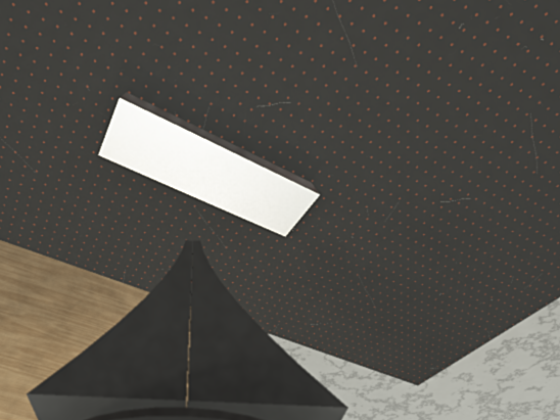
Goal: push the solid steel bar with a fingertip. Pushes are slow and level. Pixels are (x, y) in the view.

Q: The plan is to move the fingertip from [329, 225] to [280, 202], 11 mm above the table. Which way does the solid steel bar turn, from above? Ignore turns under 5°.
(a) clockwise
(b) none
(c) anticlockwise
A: b
